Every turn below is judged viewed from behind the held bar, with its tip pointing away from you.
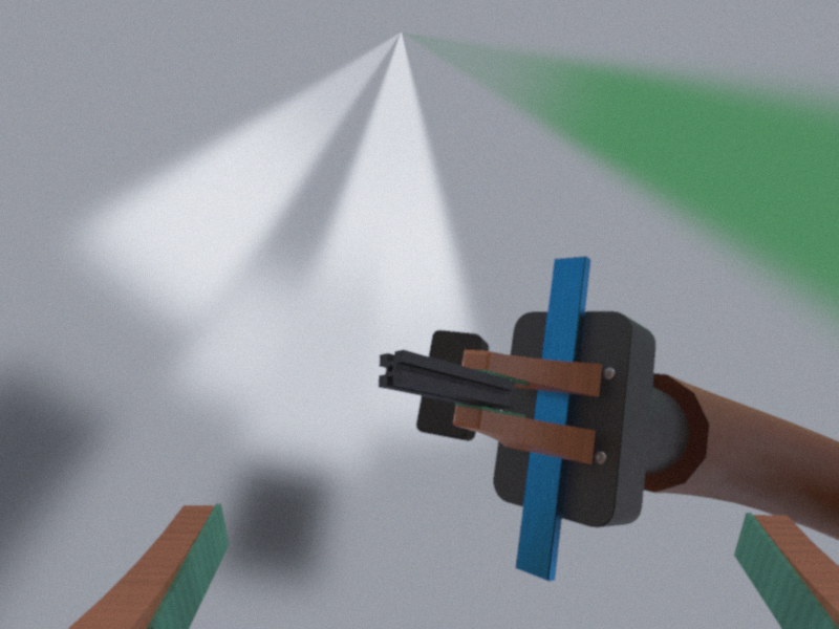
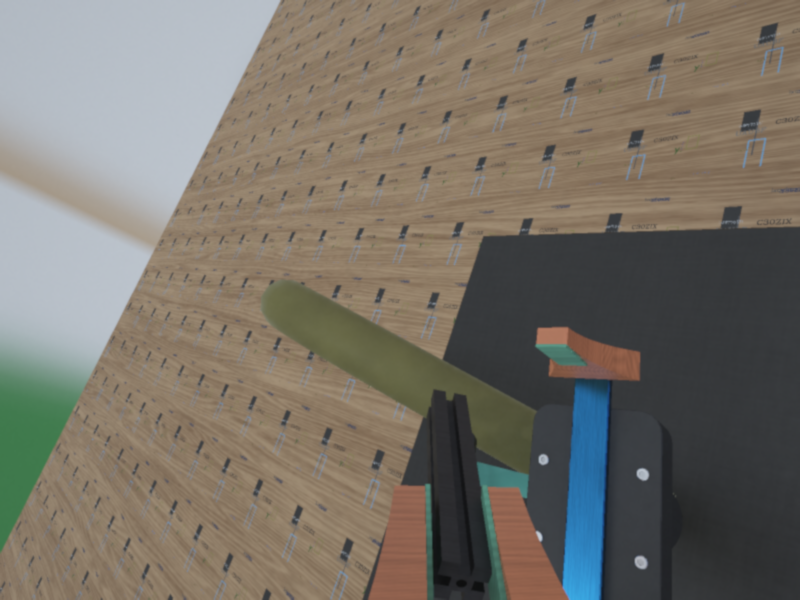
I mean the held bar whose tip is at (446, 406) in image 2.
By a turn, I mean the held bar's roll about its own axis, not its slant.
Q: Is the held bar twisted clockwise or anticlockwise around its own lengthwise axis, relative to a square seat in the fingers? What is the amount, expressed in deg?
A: clockwise, 12.0°
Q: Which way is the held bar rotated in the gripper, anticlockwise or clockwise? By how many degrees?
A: clockwise, 12.0°
